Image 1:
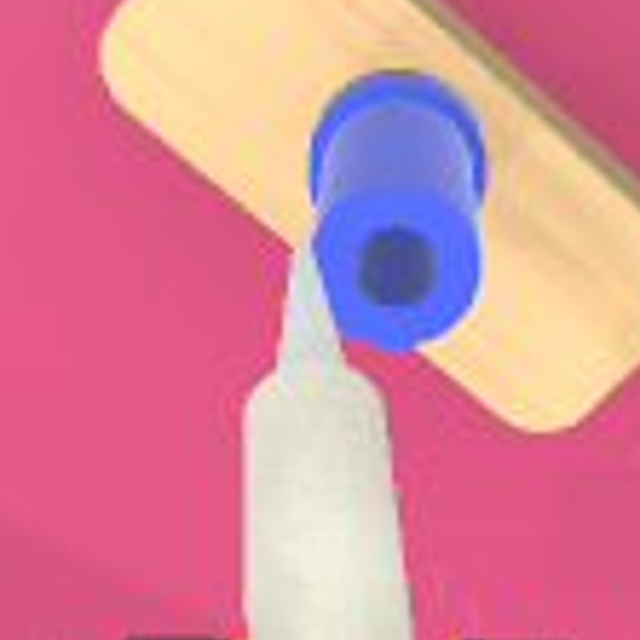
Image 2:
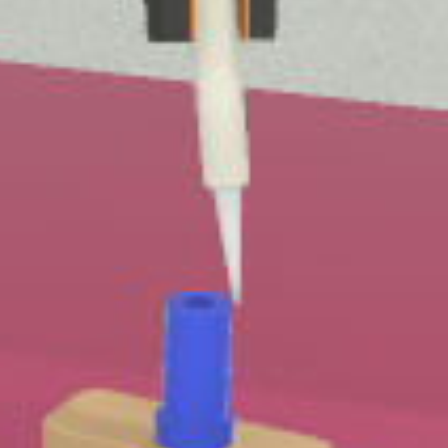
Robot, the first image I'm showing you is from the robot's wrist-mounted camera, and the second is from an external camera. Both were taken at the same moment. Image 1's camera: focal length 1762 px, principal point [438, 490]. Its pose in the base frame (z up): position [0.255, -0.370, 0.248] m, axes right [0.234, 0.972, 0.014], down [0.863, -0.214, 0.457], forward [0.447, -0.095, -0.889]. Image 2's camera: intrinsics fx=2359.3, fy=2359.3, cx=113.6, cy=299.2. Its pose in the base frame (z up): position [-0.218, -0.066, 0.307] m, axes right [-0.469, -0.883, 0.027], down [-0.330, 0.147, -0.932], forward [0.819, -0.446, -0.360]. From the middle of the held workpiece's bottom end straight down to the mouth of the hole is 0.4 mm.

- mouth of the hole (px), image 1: [395, 267]
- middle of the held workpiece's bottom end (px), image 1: [302, 240]
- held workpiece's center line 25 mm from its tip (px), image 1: [310, 362]
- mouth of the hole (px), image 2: [199, 302]
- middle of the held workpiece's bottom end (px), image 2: [236, 303]
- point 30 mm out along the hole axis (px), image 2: [203, 202]
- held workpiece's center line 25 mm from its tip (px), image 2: [229, 217]
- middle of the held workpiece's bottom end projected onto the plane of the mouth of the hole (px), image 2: [236, 304]
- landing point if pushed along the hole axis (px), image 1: [302, 238]
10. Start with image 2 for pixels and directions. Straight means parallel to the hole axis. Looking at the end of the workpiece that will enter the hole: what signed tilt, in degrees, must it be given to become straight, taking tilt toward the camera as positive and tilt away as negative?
-7°
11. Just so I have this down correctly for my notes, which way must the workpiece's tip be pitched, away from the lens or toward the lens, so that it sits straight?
Away
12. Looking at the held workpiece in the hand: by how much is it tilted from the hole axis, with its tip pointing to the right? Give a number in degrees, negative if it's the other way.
7
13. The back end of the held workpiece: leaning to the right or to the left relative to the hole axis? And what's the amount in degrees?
7° left
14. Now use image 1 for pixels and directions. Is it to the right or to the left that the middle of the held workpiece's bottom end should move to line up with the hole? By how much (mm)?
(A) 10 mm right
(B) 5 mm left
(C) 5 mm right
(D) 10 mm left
A
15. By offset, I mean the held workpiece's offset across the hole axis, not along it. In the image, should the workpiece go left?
No
